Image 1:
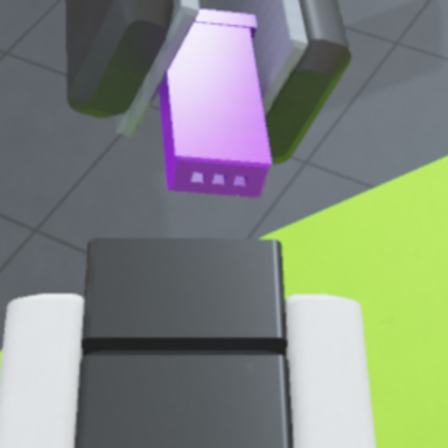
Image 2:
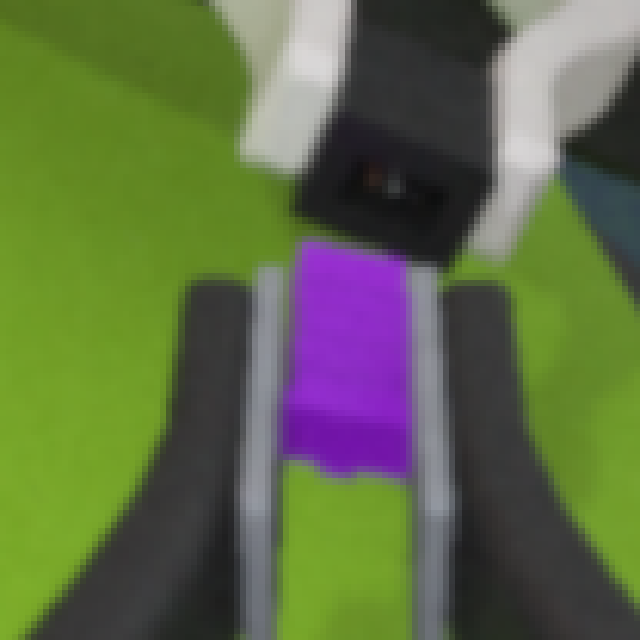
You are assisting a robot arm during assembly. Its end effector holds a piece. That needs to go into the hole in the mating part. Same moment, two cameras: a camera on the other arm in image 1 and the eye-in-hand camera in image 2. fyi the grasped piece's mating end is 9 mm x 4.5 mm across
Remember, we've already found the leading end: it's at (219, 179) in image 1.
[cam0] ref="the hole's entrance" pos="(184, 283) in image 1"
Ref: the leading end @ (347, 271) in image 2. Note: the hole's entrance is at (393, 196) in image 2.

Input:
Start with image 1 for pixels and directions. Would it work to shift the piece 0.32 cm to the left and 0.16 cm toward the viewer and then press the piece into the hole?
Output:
Not yet. Swing the piece's tail end 4° to the right and 3° toward the viewer, pivoting on its leading end. Twist it 10° clockwise, as seen from its tail end. Then make that move, and push it straight in.
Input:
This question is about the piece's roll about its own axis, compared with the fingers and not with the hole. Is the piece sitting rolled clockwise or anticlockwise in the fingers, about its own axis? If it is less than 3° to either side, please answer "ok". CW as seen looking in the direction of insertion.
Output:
Clockwise
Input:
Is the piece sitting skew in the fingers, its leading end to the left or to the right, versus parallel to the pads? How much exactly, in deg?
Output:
0°
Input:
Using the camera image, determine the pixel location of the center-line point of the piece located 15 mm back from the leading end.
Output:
(206, 75)
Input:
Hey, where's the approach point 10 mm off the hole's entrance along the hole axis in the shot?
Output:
(185, 196)
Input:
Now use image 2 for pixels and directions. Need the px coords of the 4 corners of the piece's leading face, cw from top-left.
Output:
(301, 238), (406, 259), (393, 303), (289, 282)
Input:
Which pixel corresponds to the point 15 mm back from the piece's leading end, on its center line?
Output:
(347, 380)
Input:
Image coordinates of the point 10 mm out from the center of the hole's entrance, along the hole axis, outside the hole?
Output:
(390, 250)
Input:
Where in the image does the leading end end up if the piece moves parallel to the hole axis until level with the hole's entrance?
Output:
(354, 196)
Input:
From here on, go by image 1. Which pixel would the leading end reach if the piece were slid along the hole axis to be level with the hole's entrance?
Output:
(221, 295)
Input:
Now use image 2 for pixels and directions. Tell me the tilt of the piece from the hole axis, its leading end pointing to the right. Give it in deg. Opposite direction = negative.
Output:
-3
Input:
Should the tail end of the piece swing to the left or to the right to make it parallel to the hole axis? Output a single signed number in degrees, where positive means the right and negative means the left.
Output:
-3
